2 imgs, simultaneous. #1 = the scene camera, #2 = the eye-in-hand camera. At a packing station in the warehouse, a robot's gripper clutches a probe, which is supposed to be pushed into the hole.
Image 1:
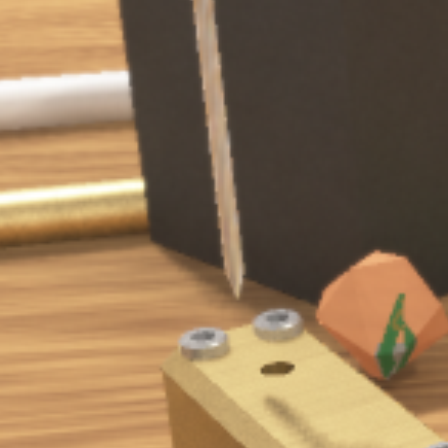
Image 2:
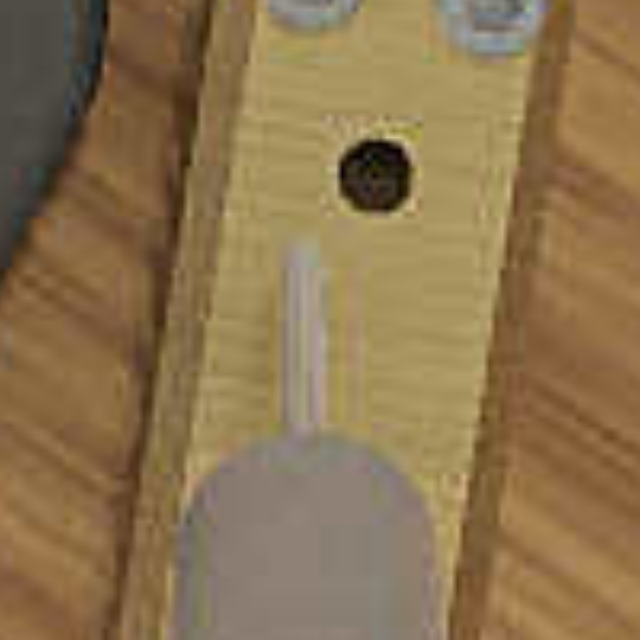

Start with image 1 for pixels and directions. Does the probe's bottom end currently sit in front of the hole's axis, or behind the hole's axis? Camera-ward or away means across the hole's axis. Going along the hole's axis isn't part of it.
in front

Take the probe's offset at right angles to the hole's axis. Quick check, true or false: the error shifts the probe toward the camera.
True
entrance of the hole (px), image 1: (277, 368)
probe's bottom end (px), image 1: (237, 297)
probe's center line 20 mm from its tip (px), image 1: (216, 114)
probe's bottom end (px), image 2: (302, 238)
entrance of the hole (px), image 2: (375, 176)
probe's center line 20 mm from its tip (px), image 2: (305, 410)
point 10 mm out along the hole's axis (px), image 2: (380, 250)
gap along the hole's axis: 9 mm
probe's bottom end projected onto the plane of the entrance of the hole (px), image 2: (302, 169)
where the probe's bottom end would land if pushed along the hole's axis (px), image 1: (247, 377)
